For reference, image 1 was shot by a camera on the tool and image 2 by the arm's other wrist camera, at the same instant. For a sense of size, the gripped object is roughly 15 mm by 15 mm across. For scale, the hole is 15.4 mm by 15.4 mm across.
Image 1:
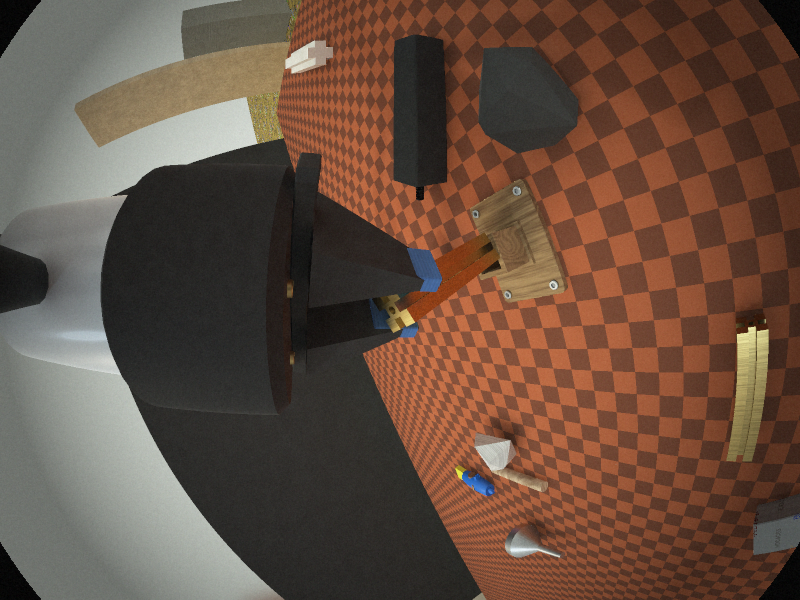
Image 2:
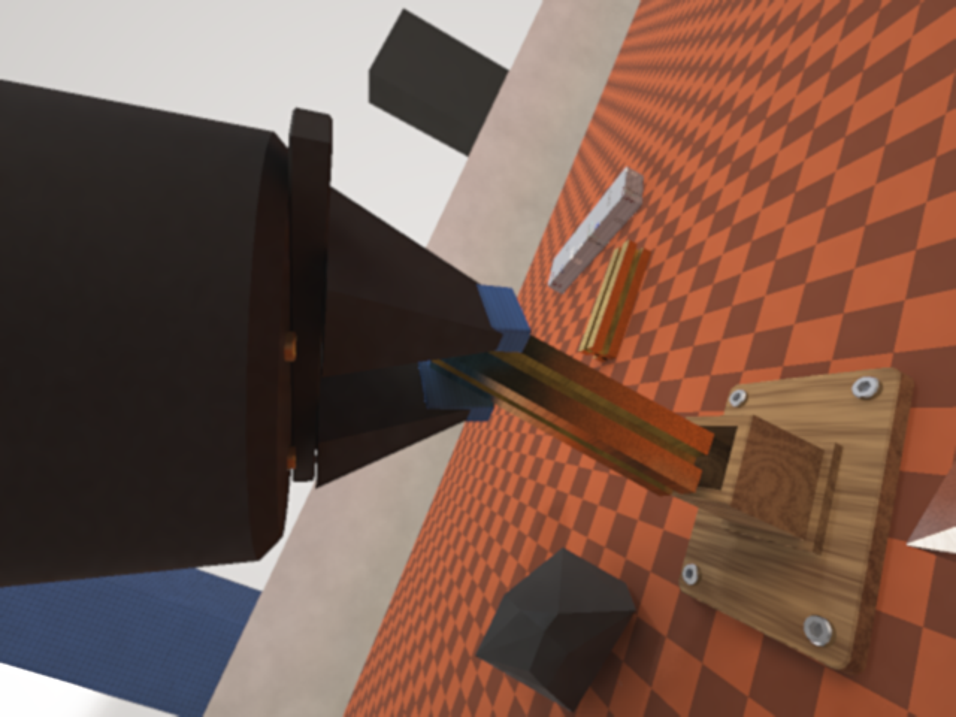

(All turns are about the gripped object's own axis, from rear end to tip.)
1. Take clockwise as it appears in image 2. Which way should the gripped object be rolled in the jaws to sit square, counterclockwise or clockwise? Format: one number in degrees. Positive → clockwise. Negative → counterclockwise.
-27
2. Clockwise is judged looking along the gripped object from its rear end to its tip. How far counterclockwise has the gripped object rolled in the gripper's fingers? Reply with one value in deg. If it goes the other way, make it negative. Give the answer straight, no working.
-27
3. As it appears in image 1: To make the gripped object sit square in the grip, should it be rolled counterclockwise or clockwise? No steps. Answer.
counterclockwise
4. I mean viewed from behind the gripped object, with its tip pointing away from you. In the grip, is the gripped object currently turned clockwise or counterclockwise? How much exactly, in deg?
clockwise, 27°
